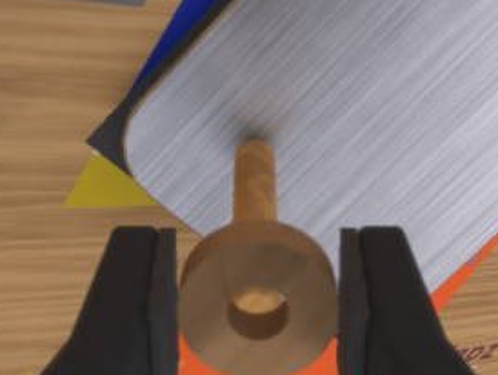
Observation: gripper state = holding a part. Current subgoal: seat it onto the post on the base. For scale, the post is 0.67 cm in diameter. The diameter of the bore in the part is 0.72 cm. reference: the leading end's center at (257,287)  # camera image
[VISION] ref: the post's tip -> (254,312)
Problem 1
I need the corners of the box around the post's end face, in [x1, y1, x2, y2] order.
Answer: [232, 293, 277, 331]
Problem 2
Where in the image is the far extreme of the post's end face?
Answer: (254,331)
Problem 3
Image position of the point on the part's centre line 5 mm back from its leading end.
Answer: (258,310)
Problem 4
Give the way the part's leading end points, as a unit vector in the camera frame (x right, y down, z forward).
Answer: [0.00, -0.38, 0.92]
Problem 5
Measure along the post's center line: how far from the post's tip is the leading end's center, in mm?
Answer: 10.5 mm
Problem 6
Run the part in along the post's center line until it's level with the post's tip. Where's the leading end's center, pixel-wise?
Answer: (257,243)
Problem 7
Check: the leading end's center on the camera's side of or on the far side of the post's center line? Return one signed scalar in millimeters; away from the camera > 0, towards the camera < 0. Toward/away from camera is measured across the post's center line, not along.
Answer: -10.1
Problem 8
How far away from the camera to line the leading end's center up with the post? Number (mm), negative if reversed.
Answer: 10.1
